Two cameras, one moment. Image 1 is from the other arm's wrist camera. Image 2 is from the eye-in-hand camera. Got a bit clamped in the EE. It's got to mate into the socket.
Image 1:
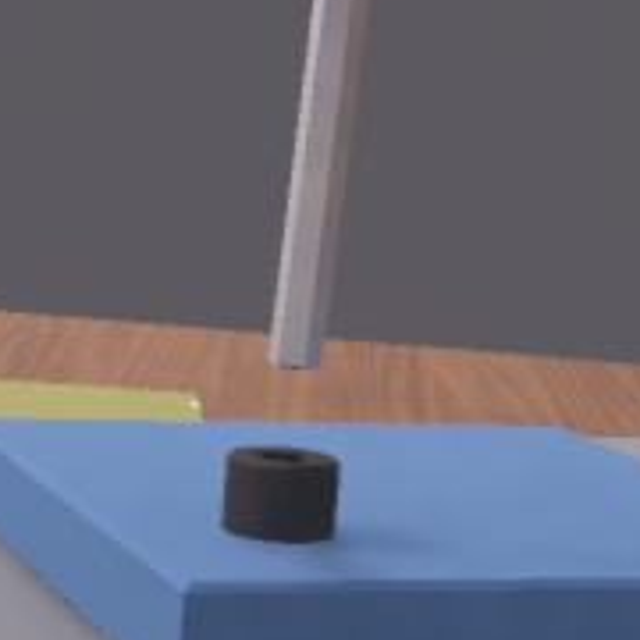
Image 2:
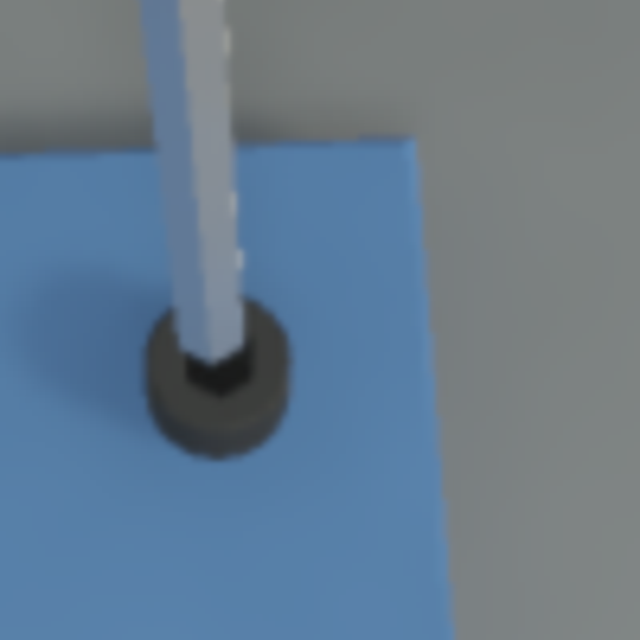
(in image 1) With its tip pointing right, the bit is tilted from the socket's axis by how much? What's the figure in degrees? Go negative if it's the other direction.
-3
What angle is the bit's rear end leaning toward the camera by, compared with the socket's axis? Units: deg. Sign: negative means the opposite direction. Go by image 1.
1
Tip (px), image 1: (294, 365)
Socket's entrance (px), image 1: (284, 455)
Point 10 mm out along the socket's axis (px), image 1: (293, 338)
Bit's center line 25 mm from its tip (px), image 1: (332, 70)
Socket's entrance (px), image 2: (218, 359)
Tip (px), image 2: (210, 330)
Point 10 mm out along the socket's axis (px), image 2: (219, 306)
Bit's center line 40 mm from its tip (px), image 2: (185, 37)
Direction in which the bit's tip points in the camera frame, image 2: [0.05, 0.39, 0.92]
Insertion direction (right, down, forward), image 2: [0.02, 0.36, 0.93]
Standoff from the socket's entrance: 7.6 mm
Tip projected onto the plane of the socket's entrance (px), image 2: (210, 370)
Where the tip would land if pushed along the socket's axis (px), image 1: (287, 454)
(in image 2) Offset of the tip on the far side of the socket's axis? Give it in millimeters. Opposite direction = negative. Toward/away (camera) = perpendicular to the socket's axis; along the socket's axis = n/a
-0.7
